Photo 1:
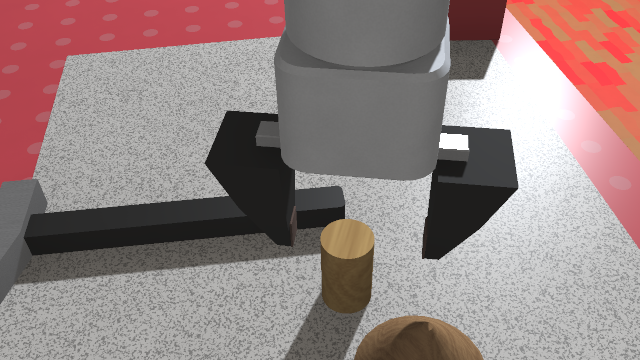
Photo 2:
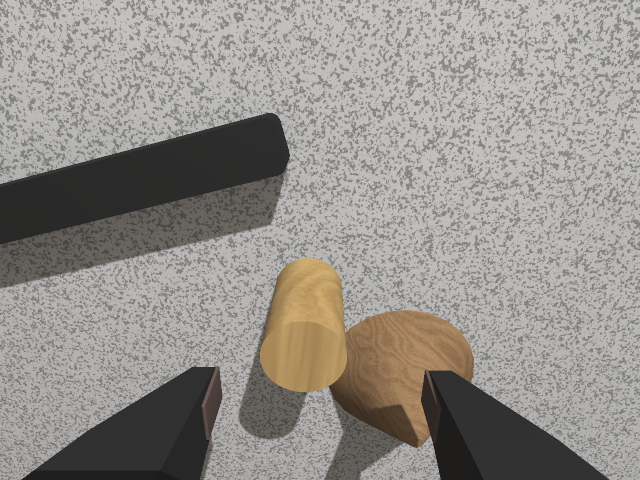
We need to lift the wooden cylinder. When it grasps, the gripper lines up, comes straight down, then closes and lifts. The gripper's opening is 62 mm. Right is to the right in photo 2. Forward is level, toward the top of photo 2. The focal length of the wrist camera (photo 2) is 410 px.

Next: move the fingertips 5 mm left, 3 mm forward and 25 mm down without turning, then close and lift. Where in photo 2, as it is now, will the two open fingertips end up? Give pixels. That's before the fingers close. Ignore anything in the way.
(223, 326) and (395, 329)

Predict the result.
It's held firmly, and lifts cleanly.
